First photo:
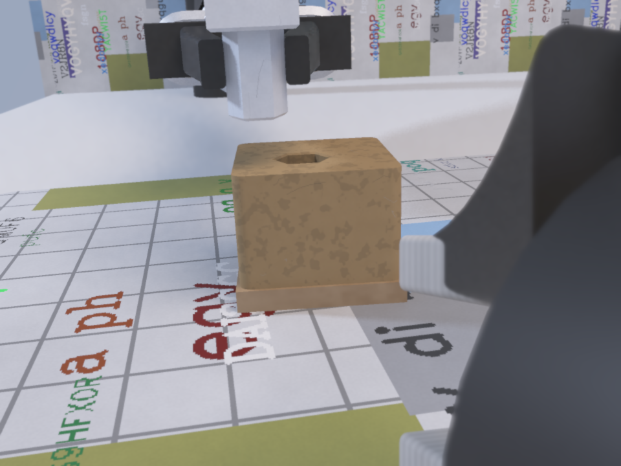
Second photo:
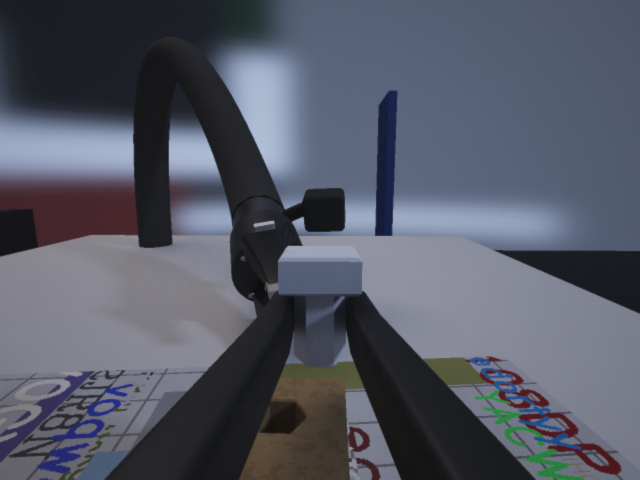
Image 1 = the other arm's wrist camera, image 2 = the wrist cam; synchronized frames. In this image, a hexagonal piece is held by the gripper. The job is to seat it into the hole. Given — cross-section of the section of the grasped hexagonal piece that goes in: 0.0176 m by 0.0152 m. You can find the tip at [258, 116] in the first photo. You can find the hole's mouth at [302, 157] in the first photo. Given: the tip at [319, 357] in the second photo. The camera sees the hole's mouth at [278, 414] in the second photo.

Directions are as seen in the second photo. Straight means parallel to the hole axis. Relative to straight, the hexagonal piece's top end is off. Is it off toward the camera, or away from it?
away

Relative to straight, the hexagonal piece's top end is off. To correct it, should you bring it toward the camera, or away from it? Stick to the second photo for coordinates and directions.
toward

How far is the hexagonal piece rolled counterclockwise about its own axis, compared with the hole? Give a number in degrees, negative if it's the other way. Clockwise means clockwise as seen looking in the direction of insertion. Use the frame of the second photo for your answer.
2

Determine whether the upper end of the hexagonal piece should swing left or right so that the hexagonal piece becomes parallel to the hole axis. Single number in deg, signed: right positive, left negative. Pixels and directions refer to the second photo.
0

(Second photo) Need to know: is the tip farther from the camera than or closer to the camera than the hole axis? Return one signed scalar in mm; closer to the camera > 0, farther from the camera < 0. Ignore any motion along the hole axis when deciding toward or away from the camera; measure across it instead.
-8

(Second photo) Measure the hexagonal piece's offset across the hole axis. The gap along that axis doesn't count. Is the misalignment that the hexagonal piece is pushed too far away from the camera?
Yes

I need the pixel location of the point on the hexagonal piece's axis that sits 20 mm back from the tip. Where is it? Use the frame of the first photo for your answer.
[253, 46]

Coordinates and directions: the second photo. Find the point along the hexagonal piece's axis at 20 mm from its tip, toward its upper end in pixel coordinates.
[320, 300]

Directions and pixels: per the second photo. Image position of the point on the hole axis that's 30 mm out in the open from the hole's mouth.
[277, 327]

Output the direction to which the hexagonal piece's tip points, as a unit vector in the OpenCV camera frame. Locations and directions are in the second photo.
[0.00, 0.99, 0.14]

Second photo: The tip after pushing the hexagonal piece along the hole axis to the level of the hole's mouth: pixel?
[319, 397]

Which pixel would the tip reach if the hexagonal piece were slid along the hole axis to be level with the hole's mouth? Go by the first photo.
[261, 166]

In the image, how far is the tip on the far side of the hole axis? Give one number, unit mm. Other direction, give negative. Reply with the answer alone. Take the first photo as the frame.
-9

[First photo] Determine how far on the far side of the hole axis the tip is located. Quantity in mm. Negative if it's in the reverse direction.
-9
